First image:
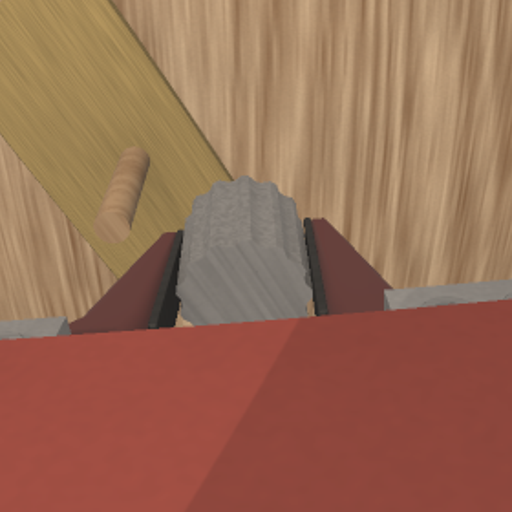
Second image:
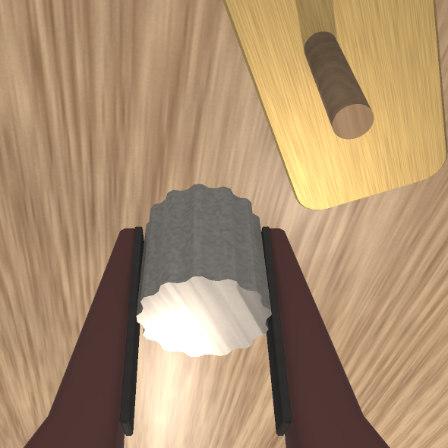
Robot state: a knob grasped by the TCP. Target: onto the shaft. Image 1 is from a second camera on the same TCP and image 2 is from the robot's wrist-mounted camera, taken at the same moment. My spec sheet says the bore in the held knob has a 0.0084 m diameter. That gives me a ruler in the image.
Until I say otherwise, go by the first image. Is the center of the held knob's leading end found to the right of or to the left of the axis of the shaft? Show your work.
Leading end at (243, 228), shaft at (111, 227)
Gap along the axis ≈ 20.8 mm
Pushed straight on, it lands at (244, 175)
Its miss has a component of 120.1 px to the right
Scale that way ≈ 4.78 px/mm
Offset = 120.1 / 4.78 = 25.1 mm
Final answer: Right

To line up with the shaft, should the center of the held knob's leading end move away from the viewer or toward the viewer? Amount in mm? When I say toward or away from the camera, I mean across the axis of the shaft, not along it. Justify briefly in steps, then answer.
The first image: leading end at (243, 228), shaft at (111, 227)
The second image: leading end at (203, 228), shaft at (352, 122)
Let g be the gap along the axis, d the offset away from the first image's camera, and s the offset to the right in the first image
s ≈ 25.1 mm
In the first image it looks -7.4 mm out along the axis: 0.55 g + 0.82 d - 0.14 s = -7.4
In the second image it looks 6.1 mm out along the axis: 0.59 g - 0.51 d - 0.63 s = 6.1
Solving: g = 20.9 mm, d = -18.8 mm
Final answer: 18.8 mm away

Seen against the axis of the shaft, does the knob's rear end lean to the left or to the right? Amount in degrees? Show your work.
Leading end at (243, 228)
20 mm back along its center line: (244, 297)
If it were straight, that would be at (242, 298)
The difference has a component of 1.9 px to the right
At about 6.63 px/mm, that's 1.9 / 6.63 = 0.3 mm
Its rear end leans asin(0.3 / 20) = 1° that way, so its leading end points to the left
Final answer: 1° right
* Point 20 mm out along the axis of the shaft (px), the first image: (93, 282)
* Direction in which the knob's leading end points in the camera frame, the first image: [0.05, -0.60, 0.80]
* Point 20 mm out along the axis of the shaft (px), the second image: (380, 186)
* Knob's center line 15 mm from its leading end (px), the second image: (203, 293)
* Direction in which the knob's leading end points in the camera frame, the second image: [0.01, -0.69, 0.72]
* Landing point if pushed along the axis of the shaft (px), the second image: (201, 159)

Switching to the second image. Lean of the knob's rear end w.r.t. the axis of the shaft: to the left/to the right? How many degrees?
1° left
